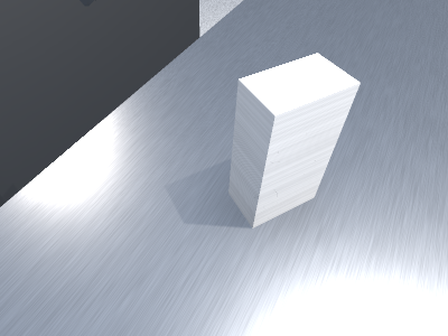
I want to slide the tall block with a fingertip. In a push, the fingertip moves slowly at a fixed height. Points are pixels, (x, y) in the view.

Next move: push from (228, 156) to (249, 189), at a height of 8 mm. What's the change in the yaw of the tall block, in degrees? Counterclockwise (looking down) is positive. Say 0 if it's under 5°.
24
